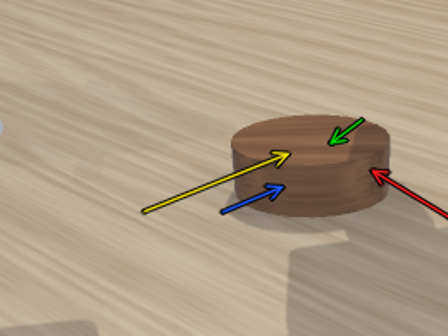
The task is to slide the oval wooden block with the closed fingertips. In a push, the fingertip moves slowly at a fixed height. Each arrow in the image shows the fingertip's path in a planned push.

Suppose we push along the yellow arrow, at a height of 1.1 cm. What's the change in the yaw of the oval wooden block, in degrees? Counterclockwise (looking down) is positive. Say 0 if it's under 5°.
-34
